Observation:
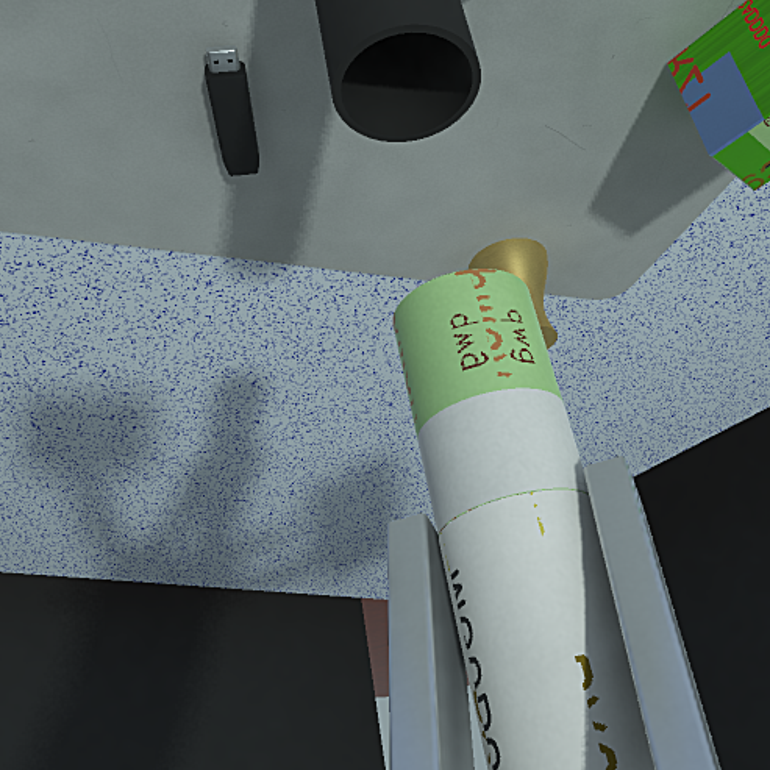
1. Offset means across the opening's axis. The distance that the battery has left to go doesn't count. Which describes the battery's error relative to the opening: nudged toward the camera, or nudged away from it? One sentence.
It's nudged away from the camera.
